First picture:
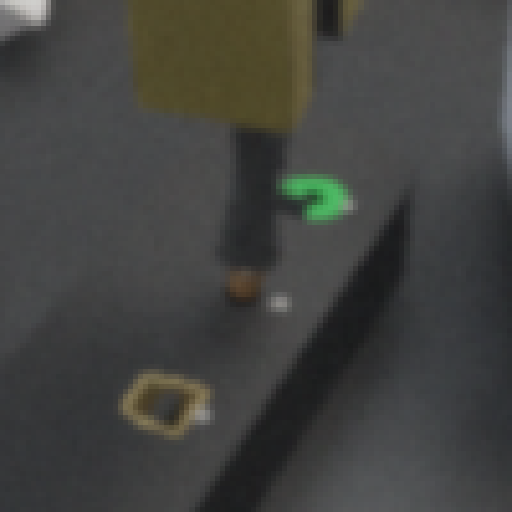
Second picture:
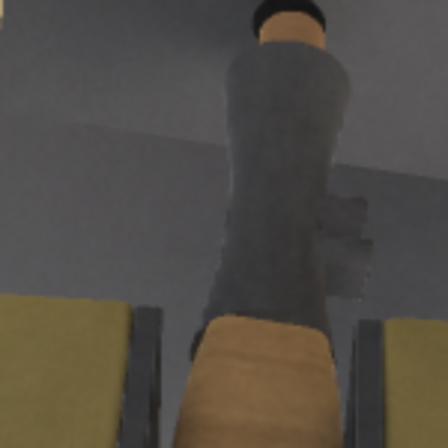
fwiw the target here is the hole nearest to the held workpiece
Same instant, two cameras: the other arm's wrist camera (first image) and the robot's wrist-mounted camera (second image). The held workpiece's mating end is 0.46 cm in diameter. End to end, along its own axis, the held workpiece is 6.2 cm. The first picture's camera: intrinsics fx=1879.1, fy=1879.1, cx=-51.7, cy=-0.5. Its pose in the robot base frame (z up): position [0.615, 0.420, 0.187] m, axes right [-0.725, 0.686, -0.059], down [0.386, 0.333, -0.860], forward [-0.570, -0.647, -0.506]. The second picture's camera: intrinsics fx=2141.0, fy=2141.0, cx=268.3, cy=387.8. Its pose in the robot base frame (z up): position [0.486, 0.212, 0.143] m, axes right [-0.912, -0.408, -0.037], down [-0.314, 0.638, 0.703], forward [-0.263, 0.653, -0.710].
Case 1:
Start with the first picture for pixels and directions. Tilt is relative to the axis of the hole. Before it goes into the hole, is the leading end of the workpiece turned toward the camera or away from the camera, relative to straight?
away
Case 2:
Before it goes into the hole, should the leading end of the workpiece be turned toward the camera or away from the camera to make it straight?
toward
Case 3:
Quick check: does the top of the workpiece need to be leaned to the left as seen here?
Yes.
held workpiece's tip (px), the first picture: (245, 286)
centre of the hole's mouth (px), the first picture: (243, 293)
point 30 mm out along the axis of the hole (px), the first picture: (247, 114)
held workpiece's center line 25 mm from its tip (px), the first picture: (258, 142)
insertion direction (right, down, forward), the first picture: [0.06, 0.86, 0.51]
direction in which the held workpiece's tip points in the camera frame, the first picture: [0.02, 0.84, 0.55]
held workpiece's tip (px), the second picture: (292, 35)
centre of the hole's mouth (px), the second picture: (288, 24)
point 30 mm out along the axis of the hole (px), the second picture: (273, 313)
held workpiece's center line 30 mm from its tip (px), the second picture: (263, 347)
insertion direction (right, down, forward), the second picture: [0.04, -0.70, 0.71]
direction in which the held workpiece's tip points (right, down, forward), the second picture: [0.06, -0.74, 0.67]
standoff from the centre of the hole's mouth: 1.1 mm
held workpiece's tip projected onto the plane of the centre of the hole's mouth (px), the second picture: (292, 26)
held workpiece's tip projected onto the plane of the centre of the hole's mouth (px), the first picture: (244, 292)
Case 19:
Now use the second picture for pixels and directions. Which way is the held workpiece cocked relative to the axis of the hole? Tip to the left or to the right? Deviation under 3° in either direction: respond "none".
none
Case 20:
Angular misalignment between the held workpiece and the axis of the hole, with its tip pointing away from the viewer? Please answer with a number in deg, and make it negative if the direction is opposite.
-3
